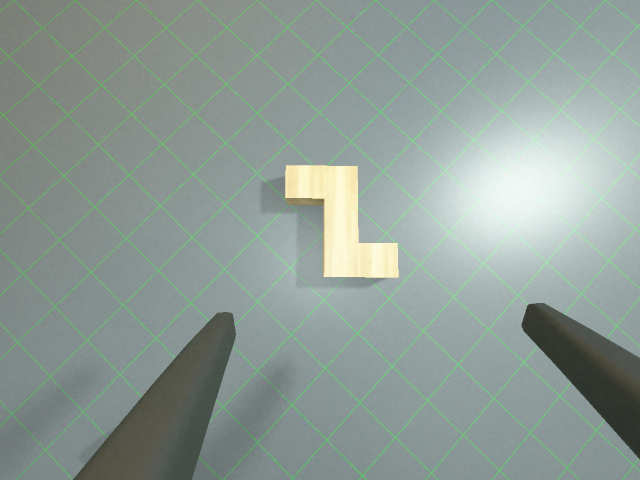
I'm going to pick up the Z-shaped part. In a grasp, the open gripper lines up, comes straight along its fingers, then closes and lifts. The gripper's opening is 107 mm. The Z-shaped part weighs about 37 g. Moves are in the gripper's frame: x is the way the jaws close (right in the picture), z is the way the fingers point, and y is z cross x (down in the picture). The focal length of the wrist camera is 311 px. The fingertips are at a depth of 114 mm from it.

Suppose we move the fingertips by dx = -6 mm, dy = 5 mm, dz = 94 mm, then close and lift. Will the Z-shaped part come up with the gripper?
No.

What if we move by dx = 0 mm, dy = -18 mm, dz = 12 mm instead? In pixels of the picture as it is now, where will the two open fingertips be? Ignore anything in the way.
(236, 264) and (516, 257)

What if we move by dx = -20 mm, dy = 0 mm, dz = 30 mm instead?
(203, 281) and (439, 275)

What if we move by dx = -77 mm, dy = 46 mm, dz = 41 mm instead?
(118, 347) and (317, 340)

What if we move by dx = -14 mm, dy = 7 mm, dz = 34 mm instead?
(222, 290) and (447, 284)
